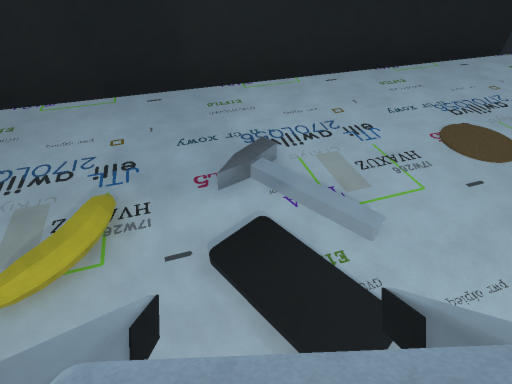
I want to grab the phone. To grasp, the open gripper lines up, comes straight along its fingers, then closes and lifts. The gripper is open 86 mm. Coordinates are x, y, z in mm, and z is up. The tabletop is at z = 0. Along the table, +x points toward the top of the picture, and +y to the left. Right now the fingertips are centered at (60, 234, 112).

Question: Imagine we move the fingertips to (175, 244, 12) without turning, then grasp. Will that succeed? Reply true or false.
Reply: false

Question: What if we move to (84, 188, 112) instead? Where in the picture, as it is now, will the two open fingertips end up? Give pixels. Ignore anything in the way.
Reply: (276, 264) and (464, 258)

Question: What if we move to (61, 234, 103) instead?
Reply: (164, 326) and (374, 318)

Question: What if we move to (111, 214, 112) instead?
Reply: (222, 218) and (386, 215)

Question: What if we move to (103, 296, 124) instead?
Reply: (42, 213) and (229, 209)
